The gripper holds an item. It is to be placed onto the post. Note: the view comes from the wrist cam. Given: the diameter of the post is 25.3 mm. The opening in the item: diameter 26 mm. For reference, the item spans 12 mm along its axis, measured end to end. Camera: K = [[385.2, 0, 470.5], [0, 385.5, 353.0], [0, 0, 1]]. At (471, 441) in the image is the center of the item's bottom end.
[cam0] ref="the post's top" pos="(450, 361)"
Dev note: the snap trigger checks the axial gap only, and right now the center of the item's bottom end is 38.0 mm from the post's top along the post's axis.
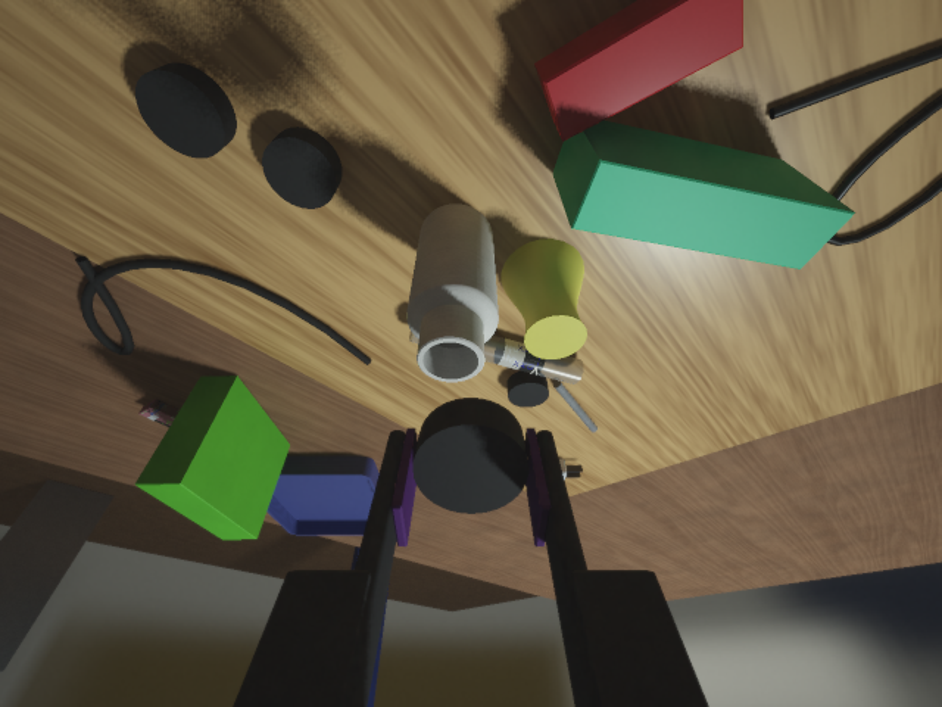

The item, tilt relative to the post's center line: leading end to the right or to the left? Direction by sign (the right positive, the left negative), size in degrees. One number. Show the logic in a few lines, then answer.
Leading end at (471, 441)
10 mm back along its center line: (470, 465)
If it were straight, that would be at (471, 474)
The difference has a component of 1.0 px to the left
At about 3.74 px/mm, that's 1.0 / 3.74 = 0.3 mm
Its tail end leans asin(0.3 / 10) = 2° that way, so its leading end points to the right
Answer: +2
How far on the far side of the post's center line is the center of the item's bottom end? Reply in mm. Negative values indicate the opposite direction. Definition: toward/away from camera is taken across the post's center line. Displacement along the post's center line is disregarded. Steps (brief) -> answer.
Leading end at (471, 441), post at (450, 361)
Gap along the axis ≈ 38.0 mm
Pushed straight on, it lands at (471, 345)
Its miss has a component of 16.5 px nearer to the camera
Scale that way ≈ 1.87 px/mm
Offset = 16.5 / 1.87 = 8.8 mm
Answer: -8.8
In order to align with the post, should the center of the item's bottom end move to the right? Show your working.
Leading end at (471, 441), post at (450, 361)
Gap along the axis ≈ 38.0 mm
Pushed straight on, it lands at (471, 345)
Its miss has a component of 20.1 px to the right
Scale that way ≈ 2.76 px/mm
Offset = 20.1 / 2.76 = 7.3 mm
Answer: No
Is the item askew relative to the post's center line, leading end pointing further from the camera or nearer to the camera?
Further
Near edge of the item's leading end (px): (473, 397)
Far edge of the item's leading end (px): (469, 480)
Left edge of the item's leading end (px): (419, 439)
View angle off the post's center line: 49°
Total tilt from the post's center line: 21°
